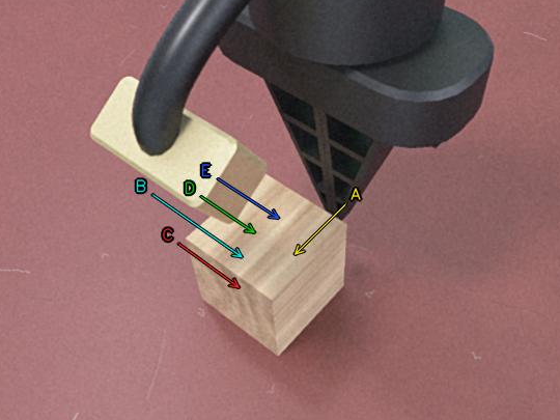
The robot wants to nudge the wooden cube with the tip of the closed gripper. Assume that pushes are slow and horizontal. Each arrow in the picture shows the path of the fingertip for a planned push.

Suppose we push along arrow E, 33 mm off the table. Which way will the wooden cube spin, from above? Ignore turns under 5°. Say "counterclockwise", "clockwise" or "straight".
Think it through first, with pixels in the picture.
The push goes from (217, 178) to (278, 218).
In the picture, it goes mostly right.
The center of mass is at (270, 263). Projected to the push's height, it's at (269, 254).
The push's line passes above the center of mass.
Pushing right, above the center of mass, turns it clockwise.
Answer: clockwise
